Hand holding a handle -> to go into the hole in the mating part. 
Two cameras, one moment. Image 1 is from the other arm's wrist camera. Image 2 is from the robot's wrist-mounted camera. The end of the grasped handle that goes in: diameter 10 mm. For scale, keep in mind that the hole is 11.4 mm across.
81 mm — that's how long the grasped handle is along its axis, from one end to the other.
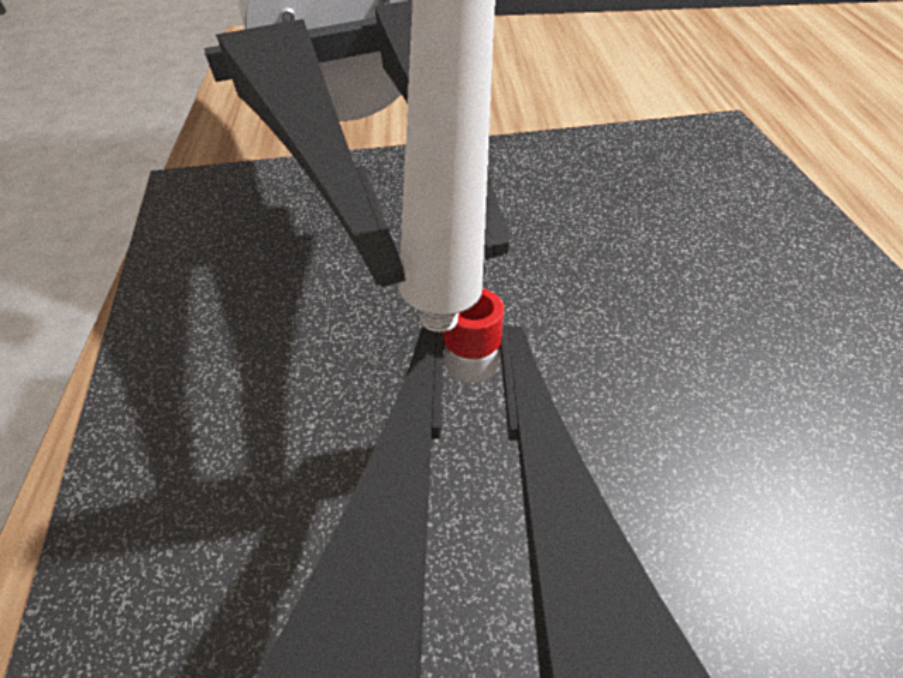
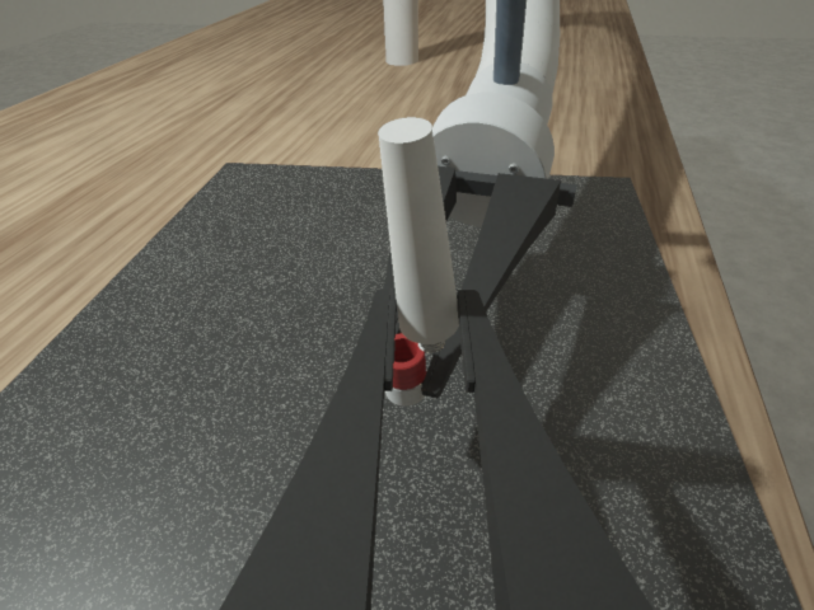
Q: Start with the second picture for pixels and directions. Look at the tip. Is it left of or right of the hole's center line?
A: Right
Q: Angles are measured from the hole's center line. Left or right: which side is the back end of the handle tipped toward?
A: Left
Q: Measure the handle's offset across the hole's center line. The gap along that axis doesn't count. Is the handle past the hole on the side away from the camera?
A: Yes
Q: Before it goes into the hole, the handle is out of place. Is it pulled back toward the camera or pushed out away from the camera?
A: Pushed out
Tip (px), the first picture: (438, 319)
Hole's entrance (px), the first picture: (473, 306)
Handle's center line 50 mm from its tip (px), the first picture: (447, 140)
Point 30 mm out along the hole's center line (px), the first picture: (478, 212)
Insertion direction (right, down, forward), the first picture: [0.00, 0.69, 0.72]
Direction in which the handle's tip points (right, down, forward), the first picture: [-0.05, 0.70, 0.71]
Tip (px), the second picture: (432, 343)
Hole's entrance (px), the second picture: (401, 350)
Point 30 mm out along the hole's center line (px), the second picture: (394, 289)
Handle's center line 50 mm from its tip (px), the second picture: (417, 231)
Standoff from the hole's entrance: 0.4 mm
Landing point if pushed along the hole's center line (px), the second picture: (432, 343)
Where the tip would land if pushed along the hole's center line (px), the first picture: (438, 320)
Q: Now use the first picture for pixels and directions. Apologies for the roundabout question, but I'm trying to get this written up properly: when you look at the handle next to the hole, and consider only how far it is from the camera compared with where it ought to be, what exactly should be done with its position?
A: Move it farther from the camera
